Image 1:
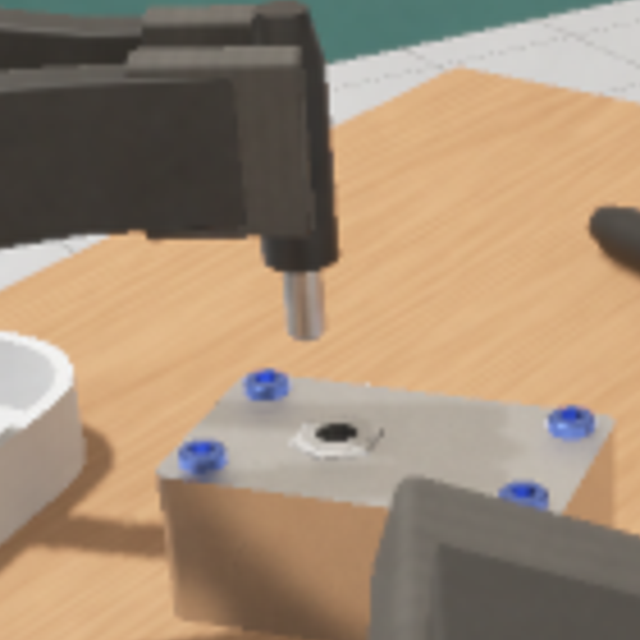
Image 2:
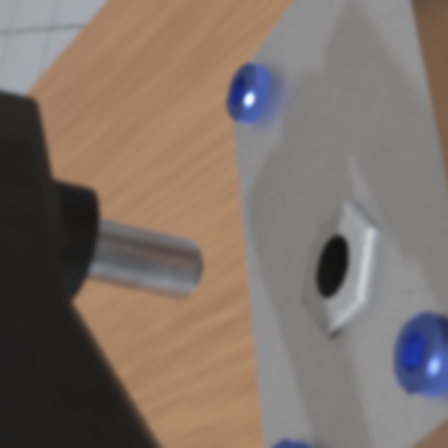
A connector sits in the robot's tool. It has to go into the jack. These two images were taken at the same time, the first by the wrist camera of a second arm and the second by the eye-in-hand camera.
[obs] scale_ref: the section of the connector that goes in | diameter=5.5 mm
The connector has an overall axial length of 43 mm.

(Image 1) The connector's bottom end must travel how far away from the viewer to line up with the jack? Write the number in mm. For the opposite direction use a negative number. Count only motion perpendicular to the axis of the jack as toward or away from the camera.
-2
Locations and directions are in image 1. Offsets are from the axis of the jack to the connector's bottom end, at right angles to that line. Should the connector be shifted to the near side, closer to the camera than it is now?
Yes
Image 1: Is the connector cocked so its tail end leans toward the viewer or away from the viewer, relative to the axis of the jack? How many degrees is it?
0 degrees
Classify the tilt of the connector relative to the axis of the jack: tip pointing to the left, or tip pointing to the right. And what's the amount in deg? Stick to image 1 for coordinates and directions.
0 degrees
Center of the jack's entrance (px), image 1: (336, 433)
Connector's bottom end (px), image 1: (307, 335)
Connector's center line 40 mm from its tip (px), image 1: (283, 33)
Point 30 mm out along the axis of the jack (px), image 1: (321, 223)
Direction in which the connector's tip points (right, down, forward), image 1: [0.02, 0.80, 0.61]
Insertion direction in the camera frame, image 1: [0.02, 0.80, 0.61]
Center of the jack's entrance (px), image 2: (333, 266)
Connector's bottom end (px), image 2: (193, 271)
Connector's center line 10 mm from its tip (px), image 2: (88, 247)
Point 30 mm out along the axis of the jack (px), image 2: (22, 194)
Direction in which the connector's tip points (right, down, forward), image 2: [0.96, 0.22, 0.19]
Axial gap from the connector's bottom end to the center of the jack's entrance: 14 mm
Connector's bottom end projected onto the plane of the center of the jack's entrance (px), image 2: (333, 303)
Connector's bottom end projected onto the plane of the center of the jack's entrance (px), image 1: (314, 428)
